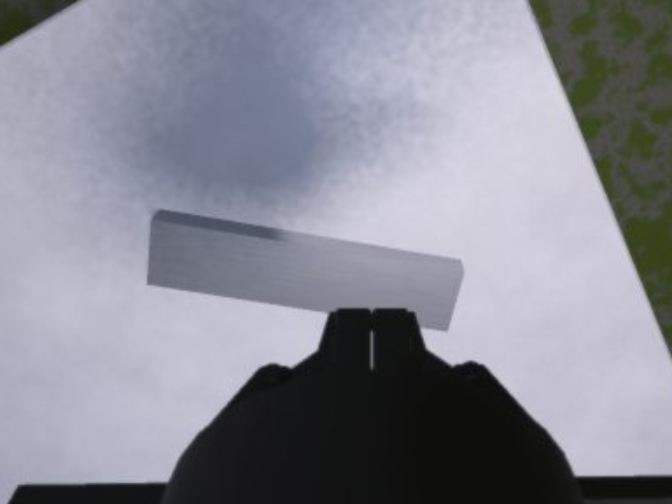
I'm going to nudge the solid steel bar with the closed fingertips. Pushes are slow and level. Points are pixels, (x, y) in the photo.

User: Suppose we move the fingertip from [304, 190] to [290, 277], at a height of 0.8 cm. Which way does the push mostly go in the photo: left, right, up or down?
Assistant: down

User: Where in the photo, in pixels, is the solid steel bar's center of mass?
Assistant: [307, 271]

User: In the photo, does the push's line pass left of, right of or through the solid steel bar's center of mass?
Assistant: Left of it

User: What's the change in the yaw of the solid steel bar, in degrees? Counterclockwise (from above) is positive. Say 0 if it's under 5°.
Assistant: 11
